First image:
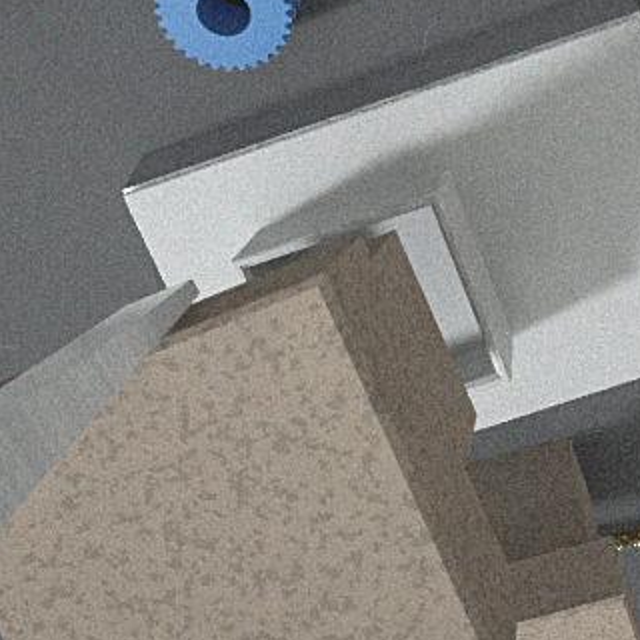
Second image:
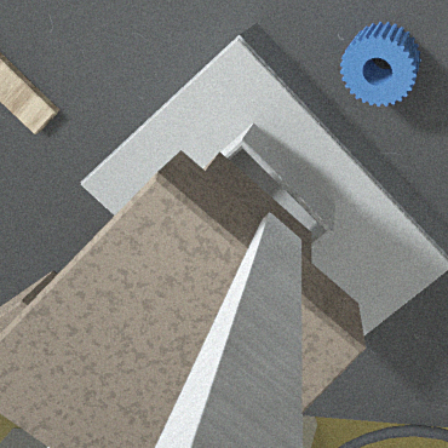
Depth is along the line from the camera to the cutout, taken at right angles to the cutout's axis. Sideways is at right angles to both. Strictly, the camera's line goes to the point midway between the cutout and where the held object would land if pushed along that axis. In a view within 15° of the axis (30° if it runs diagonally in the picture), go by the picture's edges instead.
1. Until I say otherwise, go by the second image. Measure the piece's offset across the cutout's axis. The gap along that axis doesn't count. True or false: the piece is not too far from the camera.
True

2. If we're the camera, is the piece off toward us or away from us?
toward us

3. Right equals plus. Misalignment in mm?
-4 mm

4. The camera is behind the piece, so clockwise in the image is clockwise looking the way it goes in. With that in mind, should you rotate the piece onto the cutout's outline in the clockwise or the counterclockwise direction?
Rotate it in the clockwise direction.

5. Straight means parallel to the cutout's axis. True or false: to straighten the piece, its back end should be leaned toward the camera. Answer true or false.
false

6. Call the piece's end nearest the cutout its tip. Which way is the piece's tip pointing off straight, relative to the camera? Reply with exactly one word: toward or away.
away

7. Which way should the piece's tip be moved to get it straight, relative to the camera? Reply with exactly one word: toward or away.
toward

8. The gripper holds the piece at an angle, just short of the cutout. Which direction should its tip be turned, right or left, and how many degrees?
Right, 2 degrees
